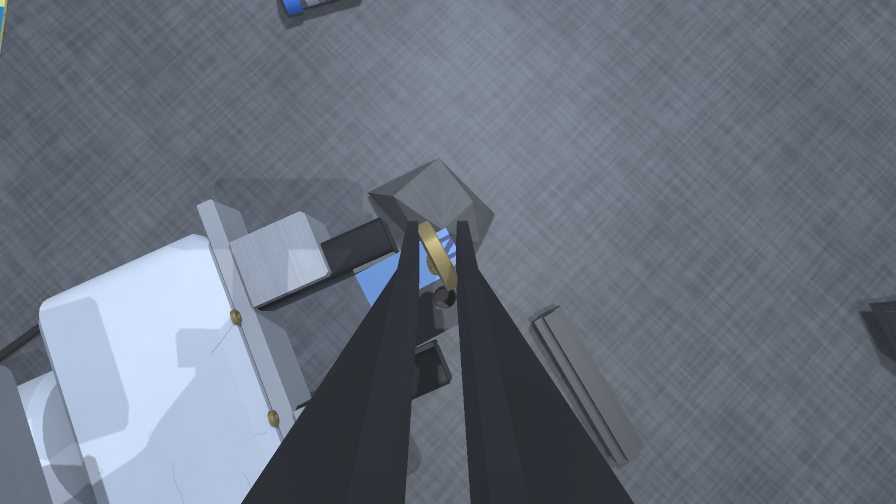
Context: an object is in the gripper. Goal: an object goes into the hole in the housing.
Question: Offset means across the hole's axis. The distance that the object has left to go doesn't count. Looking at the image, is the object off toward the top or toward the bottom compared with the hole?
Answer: It's off toward the top of the image.

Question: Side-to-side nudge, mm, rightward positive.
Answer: 2 mm

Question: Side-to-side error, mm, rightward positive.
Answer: -2 mm
